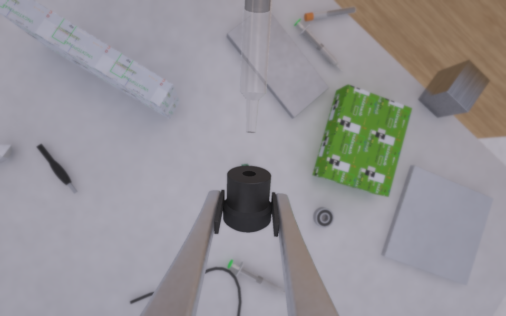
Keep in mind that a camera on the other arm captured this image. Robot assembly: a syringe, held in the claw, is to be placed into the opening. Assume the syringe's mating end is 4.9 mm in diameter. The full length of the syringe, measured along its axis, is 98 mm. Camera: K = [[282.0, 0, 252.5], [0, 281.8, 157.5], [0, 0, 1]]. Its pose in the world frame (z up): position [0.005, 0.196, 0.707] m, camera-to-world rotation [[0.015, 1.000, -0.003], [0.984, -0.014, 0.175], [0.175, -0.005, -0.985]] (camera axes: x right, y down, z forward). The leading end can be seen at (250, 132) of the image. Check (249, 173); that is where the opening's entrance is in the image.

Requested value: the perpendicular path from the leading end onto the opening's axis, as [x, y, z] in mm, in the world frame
[-0.4, 0.4, -1.1]
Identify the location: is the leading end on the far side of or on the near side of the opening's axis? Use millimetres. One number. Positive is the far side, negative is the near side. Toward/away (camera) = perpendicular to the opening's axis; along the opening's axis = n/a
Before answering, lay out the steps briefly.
Leading end at (250, 132), opening at (249, 173)
Gap along the axis ≈ 19.2 mm
Pushed straight in, it lands at (248, 174)
Its miss has a component of 1.2 px to the near side
Scale that way ≈ 0.94 px/mm
Offset = 1.2 / 0.94 = 1.3 mm
=> -1.3
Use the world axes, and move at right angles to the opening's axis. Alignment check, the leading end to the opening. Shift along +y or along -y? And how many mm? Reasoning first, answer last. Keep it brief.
Move right ≈ 0.1 mm, along [0.06, 0.98, 0.16]
Move to the far side ≈ 1.2 mm, along [-0.36, 0.18, -0.92]
y: 0.1 × 0.98 + 1.2 × 0.18 = 0.3 mm
=> 0.3 mm +y
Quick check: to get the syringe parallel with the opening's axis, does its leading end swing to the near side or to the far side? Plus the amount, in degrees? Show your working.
If it were straight, the syringe would be seen about 74° from end-on
It's seen about 82° from end-on
Its rear end leans 82 - 74 = 8° to the far side, so its leading end points to the near side
=> 8° to the far side
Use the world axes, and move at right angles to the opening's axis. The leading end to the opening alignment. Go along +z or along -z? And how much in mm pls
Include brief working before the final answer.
Move right ≈ 0.1 mm, along [0.06, 0.98, 0.16]
Move to the far side ≈ 1.2 mm, along [-0.36, 0.18, -0.92]
z: 0.1 × 0.16 + 1.2 × -0.92 = -1.1 mm
=> 1.1 mm -z
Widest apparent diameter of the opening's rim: 13 px
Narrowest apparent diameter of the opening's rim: 5 px
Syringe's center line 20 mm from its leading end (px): (253, 81)
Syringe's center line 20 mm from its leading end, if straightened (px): (253, 82)
